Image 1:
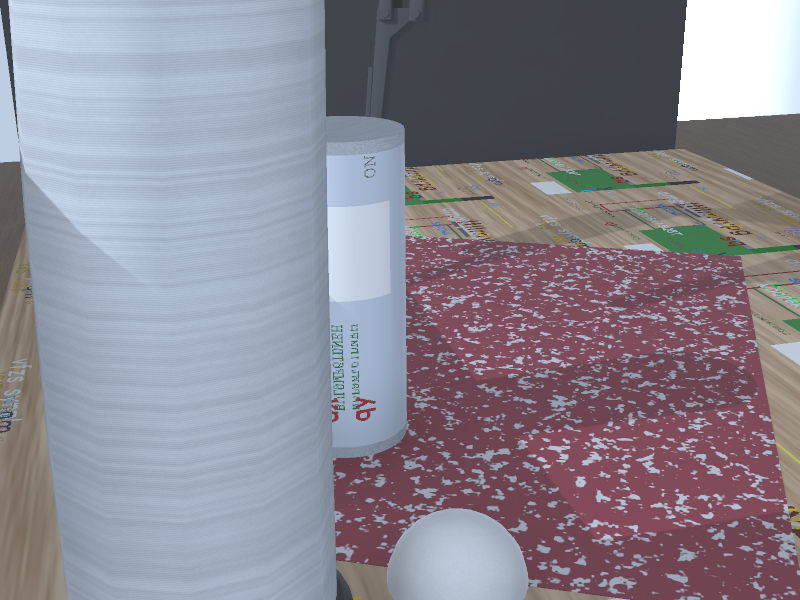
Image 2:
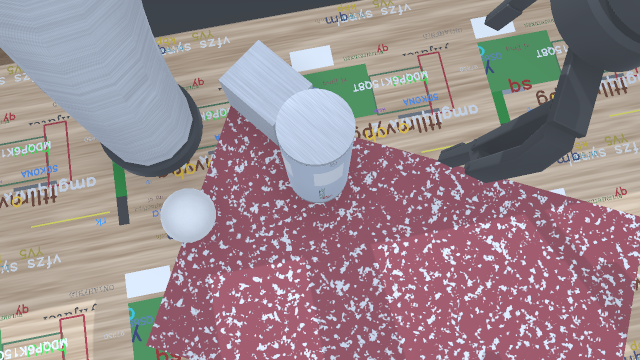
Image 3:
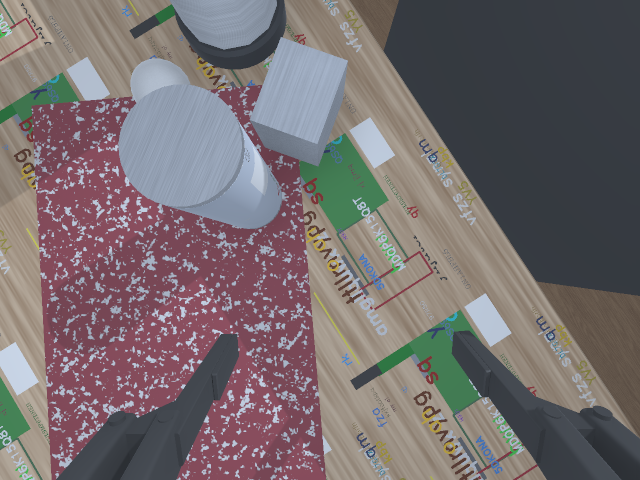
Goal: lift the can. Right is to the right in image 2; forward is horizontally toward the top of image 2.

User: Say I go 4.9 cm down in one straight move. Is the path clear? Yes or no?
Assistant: Yes
